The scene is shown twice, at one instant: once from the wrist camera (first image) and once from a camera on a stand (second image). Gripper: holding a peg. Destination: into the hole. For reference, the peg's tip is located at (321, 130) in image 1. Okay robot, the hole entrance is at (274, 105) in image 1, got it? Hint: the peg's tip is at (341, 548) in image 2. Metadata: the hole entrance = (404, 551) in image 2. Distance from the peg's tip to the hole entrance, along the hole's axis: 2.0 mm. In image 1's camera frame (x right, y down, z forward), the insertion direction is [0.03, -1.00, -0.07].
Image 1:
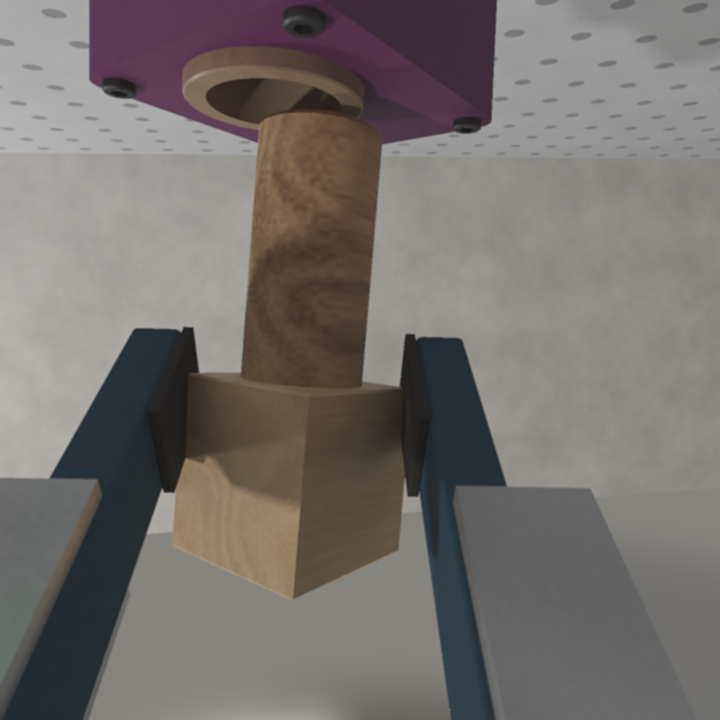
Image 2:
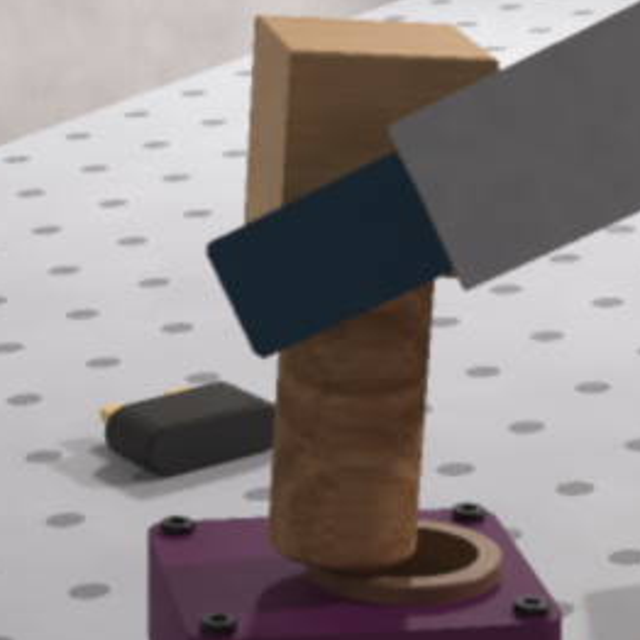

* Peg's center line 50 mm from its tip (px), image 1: (303, 357)
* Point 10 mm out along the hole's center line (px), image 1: (273, 155)
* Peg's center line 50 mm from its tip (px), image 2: (358, 281)
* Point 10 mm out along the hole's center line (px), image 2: (406, 500)
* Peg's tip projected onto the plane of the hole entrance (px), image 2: (341, 558)
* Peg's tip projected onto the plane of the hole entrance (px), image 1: (322, 120)
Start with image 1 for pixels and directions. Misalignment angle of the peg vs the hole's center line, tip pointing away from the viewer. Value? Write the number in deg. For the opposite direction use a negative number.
1
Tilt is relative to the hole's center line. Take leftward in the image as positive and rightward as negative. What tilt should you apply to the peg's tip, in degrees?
3°
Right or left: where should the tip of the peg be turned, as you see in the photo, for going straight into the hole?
left
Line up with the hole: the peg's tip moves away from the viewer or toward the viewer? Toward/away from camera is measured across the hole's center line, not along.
Toward
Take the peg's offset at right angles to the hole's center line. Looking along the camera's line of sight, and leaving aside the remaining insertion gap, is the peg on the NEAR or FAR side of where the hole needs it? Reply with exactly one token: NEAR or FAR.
FAR
